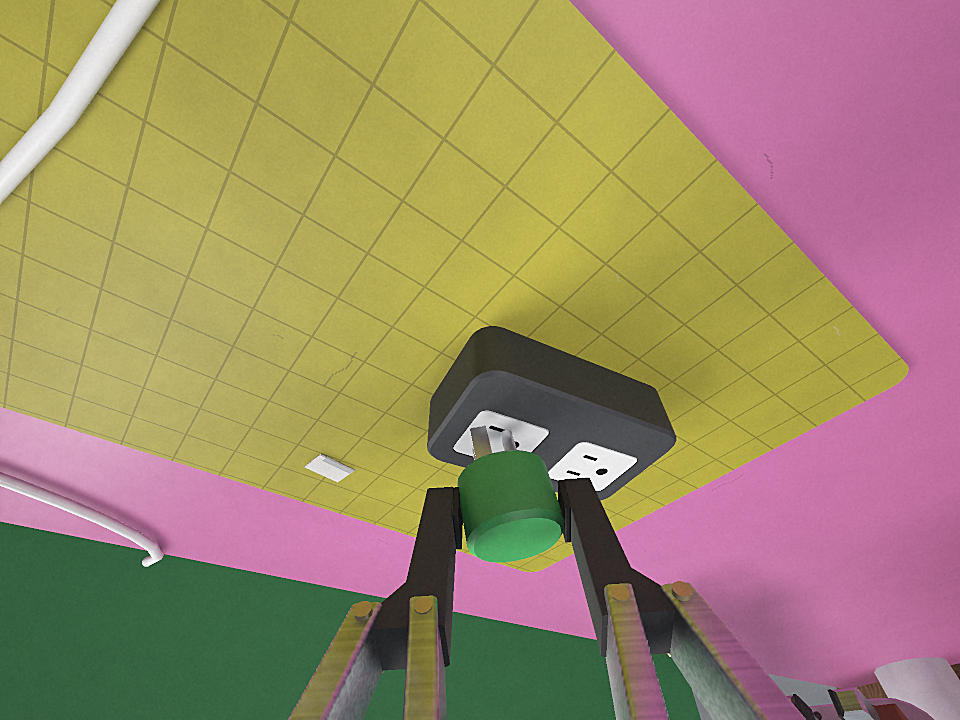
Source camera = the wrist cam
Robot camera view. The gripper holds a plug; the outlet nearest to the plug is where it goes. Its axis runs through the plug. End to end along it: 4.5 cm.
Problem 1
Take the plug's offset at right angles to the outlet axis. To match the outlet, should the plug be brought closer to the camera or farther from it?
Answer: Farther
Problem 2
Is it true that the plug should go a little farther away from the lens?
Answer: Yes
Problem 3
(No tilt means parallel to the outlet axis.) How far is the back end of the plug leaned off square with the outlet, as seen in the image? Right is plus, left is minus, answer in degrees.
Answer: 9°
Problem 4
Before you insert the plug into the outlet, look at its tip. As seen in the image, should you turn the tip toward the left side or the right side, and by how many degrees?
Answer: The right side, 9 degrees
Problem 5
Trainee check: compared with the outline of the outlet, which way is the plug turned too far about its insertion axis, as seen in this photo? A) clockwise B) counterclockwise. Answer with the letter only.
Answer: B
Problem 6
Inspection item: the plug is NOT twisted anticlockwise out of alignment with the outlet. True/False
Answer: False
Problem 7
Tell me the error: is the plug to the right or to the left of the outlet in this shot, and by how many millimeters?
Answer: To the left, 3.6 millimeters
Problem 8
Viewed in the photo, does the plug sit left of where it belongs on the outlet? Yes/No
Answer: Yes
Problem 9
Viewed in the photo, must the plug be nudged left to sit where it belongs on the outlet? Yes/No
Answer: No
